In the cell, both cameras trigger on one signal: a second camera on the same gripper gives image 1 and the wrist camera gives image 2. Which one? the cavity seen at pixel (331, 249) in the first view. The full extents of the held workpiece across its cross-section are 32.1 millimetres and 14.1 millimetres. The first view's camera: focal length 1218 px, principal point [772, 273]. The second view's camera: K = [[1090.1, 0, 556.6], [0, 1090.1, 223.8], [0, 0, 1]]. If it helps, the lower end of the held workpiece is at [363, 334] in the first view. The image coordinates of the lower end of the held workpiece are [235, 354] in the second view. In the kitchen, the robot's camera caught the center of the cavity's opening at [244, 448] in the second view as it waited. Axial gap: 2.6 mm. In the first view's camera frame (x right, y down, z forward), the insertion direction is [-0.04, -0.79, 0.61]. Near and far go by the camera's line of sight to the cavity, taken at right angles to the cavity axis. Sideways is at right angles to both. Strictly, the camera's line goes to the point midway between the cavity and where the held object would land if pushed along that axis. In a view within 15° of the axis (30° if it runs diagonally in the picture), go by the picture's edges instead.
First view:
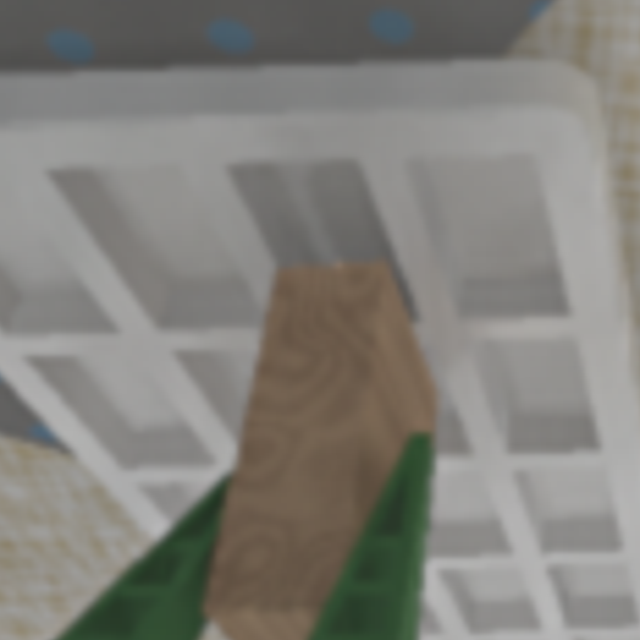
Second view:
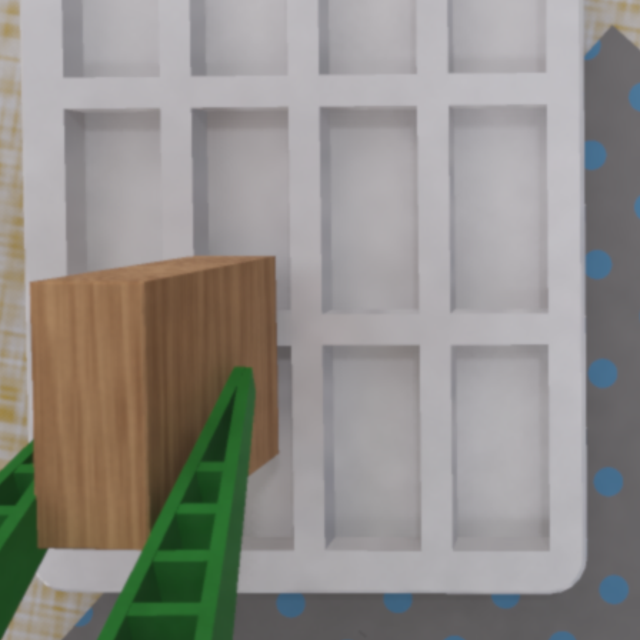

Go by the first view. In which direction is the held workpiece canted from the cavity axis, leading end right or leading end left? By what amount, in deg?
Left, 2°
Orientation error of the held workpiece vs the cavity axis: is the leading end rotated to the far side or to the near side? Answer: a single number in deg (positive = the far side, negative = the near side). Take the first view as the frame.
2
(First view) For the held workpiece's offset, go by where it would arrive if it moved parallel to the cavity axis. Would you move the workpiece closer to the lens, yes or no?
Yes
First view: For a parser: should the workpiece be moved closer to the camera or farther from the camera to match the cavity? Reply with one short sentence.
It should be moved closer to the camera.
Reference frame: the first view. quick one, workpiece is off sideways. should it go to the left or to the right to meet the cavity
to the left
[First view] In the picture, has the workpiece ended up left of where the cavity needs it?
No
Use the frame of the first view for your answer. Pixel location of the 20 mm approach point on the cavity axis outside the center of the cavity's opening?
[301, 377]
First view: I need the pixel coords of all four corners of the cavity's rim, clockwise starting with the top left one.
[222, 163], [358, 159], [422, 322], [308, 326]
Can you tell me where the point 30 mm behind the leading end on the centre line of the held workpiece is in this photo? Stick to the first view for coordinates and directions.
[335, 528]
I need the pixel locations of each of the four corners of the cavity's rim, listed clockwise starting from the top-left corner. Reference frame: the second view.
[194, 345], [291, 345], [294, 550], [197, 550]
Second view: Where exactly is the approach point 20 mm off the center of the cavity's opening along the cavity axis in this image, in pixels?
[201, 480]
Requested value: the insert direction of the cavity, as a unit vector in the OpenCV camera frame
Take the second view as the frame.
[0.03, -0.03, 1.00]
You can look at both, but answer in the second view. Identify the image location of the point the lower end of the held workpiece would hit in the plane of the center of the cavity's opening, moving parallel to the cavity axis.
[240, 352]
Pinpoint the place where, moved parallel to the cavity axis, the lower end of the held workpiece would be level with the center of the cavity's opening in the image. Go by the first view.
[366, 319]
